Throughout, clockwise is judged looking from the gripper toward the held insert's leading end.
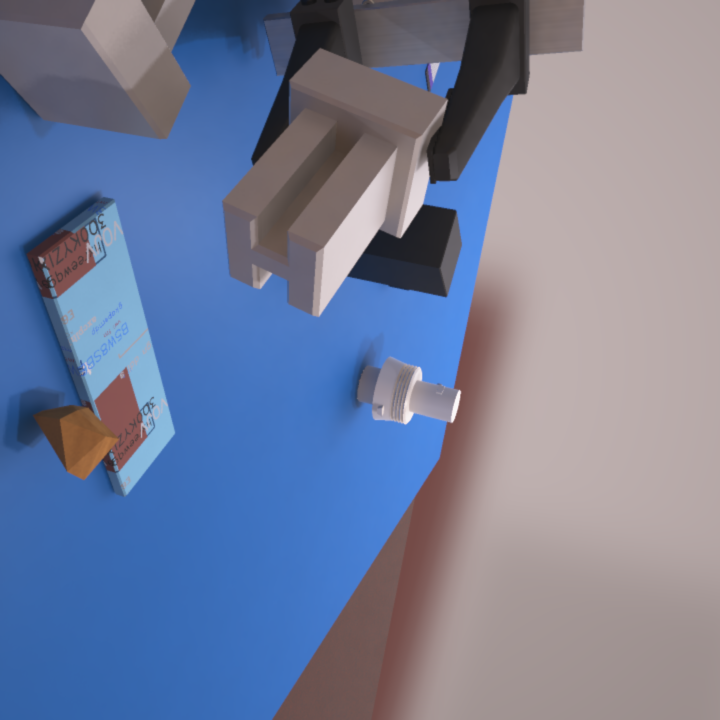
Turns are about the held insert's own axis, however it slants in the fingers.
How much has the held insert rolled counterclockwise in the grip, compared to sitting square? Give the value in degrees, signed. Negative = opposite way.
19
